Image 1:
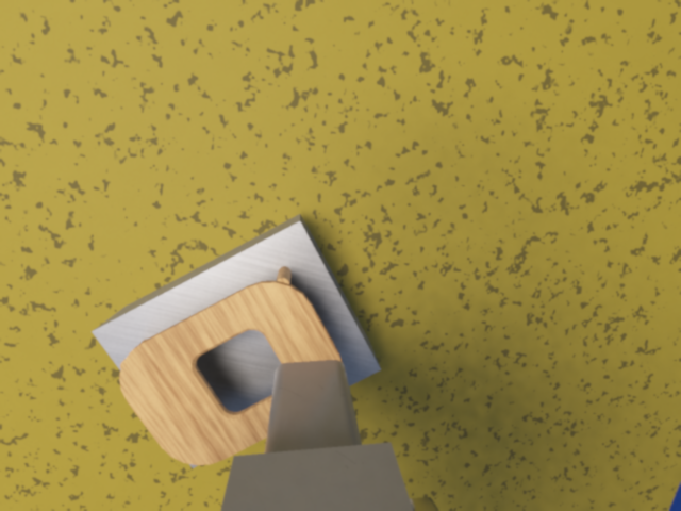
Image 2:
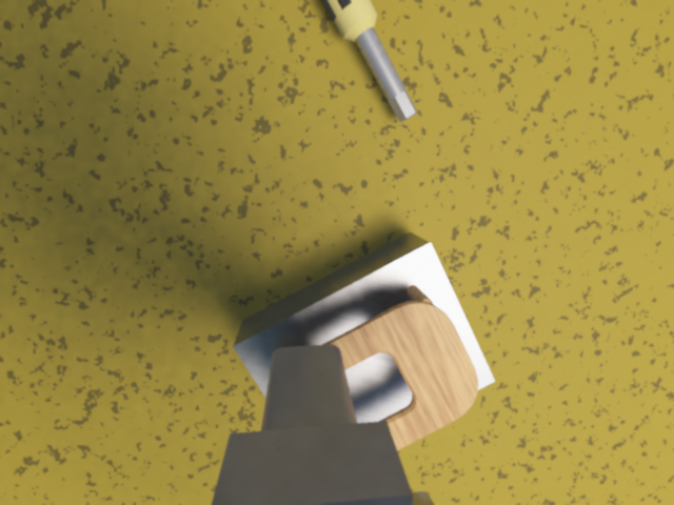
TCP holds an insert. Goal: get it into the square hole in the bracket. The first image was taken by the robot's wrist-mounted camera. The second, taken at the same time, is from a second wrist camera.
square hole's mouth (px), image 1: [243, 374]
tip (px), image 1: [311, 393]
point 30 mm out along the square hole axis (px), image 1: [226, 430]
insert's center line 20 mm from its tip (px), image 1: [312, 428]
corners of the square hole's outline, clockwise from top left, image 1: [188, 362], [257, 325], [295, 387], [229, 421]
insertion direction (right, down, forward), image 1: [-0.10, -0.21, 0.97]
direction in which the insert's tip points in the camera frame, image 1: [-0.10, -0.21, 0.97]
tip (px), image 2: [307, 377]
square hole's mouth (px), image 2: [371, 394]
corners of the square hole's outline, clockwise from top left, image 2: [323, 383], [388, 349], [418, 405], [356, 438]
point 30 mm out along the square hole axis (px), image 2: [390, 452]
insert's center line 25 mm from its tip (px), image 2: [309, 421]
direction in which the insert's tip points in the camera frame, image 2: [-0.10, -0.21, 0.97]
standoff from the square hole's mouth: 0.2 mm
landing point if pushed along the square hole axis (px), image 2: [307, 377]
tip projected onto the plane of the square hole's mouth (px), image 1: [311, 392]
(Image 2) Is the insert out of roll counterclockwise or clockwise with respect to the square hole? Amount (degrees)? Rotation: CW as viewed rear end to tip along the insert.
clockwise, 26.0 degrees
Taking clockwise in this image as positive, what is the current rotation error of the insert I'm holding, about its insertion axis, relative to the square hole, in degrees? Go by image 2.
+26.0°
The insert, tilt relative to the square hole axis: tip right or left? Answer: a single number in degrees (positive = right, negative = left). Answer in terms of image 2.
0.0
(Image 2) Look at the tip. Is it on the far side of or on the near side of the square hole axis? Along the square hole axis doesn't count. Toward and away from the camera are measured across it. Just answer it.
near side
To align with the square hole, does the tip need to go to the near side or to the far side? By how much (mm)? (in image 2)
far side, 12.2 mm
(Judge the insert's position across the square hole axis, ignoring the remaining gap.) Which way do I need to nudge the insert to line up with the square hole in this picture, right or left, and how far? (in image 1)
Left, 24.4 mm
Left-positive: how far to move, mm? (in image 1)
24.4 mm
